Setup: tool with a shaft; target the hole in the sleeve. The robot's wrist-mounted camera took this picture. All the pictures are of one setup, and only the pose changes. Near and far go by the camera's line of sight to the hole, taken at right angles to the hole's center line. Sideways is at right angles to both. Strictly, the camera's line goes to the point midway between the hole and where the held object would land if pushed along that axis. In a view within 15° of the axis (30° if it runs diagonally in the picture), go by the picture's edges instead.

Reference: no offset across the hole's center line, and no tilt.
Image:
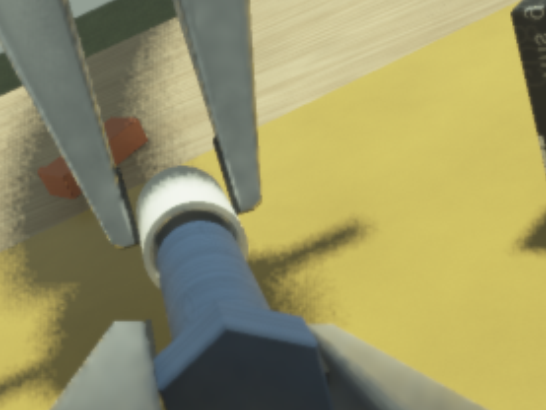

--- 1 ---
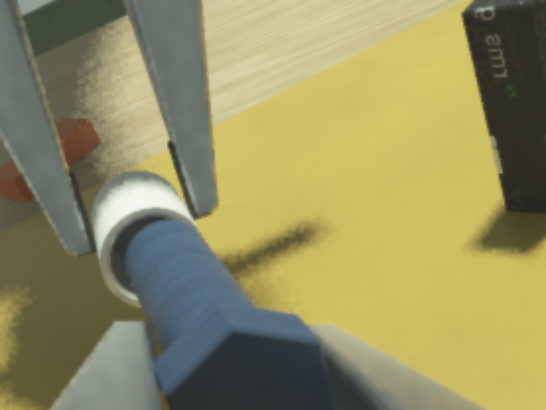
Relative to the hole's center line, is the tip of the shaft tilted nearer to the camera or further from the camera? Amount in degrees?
1° nearer
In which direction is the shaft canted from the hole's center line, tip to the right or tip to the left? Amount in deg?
3° left
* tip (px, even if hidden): (165, 257)
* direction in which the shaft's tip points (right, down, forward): [-0.13, -0.39, 0.91]

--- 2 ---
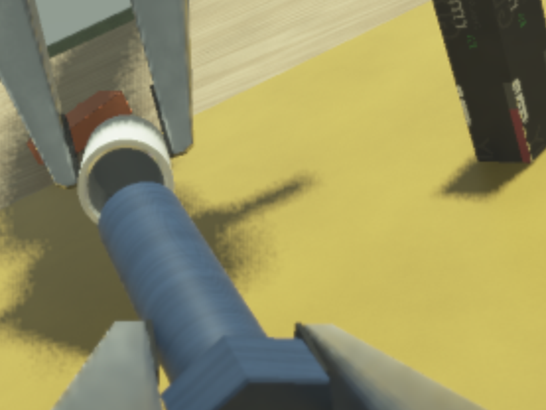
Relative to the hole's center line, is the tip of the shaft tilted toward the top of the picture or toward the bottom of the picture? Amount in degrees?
15° up
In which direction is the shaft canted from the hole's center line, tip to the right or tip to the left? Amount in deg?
16° left
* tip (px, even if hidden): (137, 216)
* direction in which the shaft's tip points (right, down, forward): [-0.25, -0.59, 0.77]

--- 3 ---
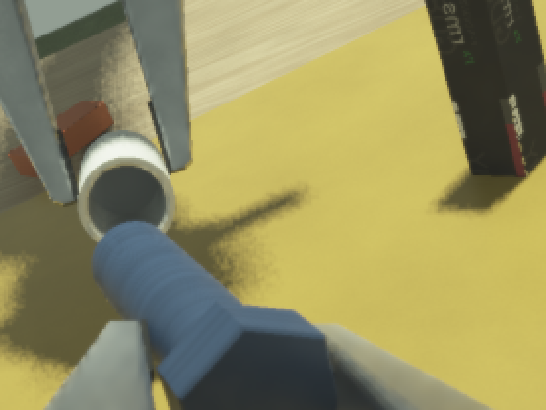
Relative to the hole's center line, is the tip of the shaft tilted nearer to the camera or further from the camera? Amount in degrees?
3° nearer
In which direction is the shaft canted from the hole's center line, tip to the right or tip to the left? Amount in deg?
15° left
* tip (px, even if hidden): (129, 259)
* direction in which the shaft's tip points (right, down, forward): [-0.27, -0.38, 0.89]

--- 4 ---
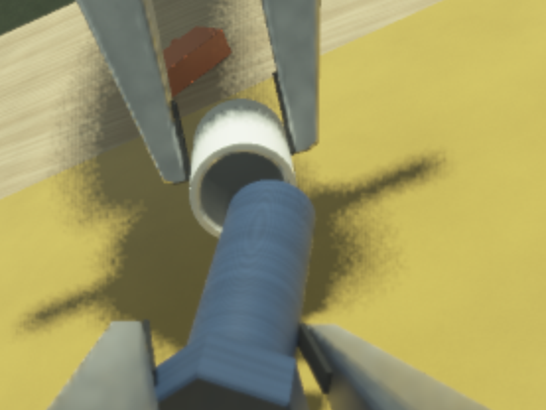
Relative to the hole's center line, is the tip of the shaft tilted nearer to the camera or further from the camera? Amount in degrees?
7° nearer
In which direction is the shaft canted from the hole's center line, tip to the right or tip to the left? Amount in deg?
10° right
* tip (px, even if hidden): (272, 214)
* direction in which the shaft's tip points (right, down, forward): [0.27, -0.61, 0.75]

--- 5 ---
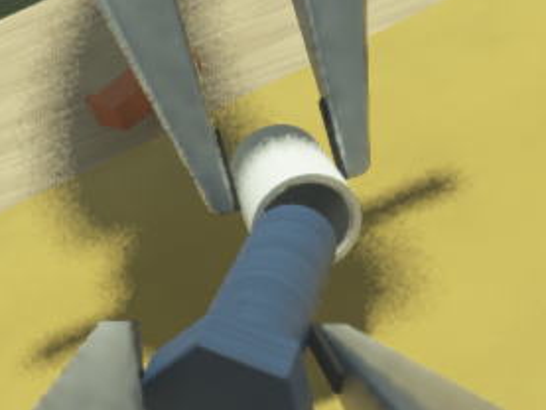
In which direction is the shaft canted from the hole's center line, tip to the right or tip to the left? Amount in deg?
18° right
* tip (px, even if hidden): (294, 241)
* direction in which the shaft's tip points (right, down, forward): [0.35, -0.47, 0.81]

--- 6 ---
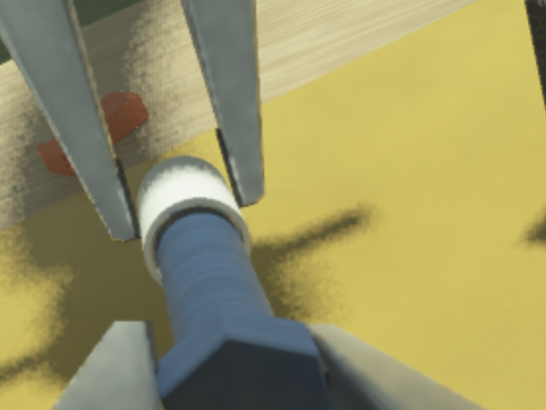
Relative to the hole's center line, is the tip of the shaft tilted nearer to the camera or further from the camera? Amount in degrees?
0°
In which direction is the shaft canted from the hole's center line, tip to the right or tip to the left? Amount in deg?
0°
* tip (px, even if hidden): (199, 250)
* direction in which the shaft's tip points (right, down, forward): [-0.01, -0.43, 0.90]

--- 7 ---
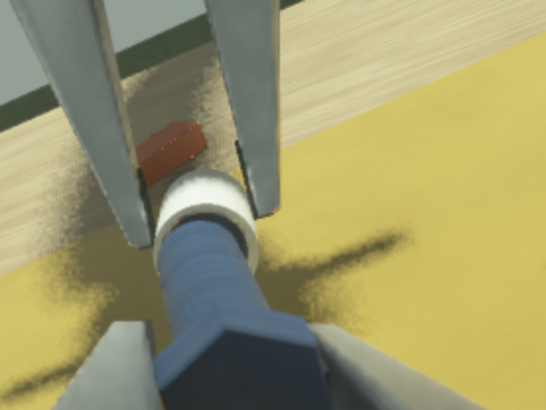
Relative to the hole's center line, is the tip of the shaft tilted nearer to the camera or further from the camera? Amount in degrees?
1° nearer
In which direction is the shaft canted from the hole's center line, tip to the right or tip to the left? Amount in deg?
7° left
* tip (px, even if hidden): (197, 258)
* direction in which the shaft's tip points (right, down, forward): [-0.01, -0.38, 0.92]
